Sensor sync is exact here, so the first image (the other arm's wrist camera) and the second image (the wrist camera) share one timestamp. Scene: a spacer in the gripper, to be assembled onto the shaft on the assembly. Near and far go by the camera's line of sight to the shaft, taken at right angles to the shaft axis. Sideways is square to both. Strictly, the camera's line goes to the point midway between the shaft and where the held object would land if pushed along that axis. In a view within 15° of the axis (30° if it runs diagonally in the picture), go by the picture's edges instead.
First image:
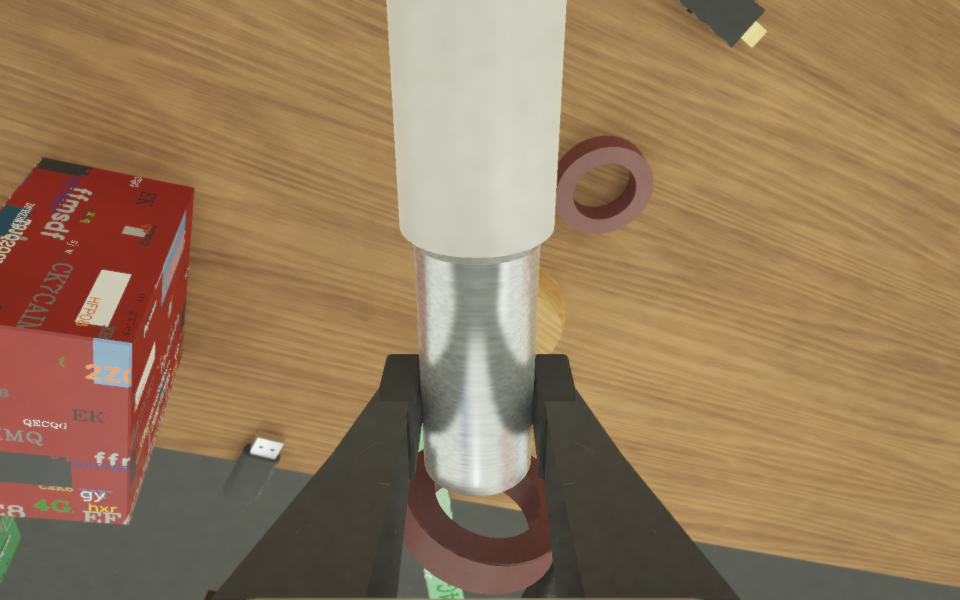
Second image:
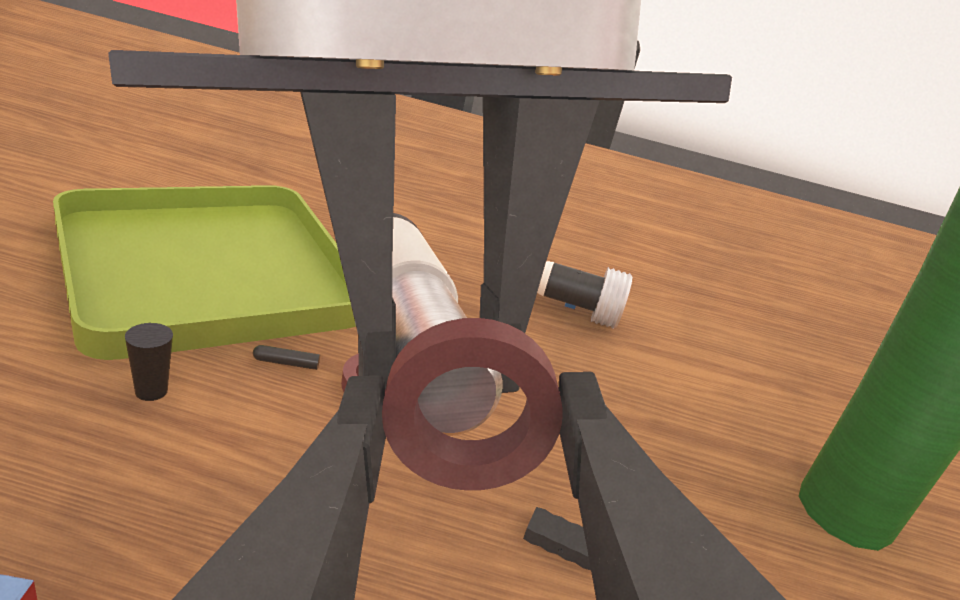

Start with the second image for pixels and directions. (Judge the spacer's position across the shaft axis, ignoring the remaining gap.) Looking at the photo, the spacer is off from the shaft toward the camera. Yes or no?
Yes

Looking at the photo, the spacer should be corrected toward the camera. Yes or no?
No

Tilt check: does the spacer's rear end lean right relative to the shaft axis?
No

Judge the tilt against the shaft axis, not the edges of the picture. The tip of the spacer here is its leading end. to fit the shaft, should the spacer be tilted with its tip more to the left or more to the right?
left

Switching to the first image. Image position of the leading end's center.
(488, 493)

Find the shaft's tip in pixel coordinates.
(477, 465)

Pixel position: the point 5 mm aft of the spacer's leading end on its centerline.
(482, 509)

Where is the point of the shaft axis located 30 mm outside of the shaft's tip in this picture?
(477, 566)

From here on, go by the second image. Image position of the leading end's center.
(472, 394)

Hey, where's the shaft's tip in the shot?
(455, 396)

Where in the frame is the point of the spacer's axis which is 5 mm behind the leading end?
(472, 407)

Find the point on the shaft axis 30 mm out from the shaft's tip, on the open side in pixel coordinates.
(494, 479)

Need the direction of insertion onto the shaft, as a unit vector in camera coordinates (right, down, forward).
[-0.26, -0.36, 0.90]

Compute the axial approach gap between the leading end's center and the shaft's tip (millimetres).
4.9 mm

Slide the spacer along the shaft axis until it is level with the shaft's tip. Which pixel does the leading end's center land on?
(466, 383)

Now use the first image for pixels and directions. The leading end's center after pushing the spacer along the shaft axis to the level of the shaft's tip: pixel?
(488, 475)

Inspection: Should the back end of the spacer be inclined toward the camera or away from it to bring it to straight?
The back end should be inclined 3° toward the camera.

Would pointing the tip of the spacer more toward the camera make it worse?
Yes

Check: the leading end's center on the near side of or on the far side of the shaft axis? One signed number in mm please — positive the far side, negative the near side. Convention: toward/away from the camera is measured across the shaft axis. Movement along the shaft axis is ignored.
-2.9

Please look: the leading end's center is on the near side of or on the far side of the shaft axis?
Near side
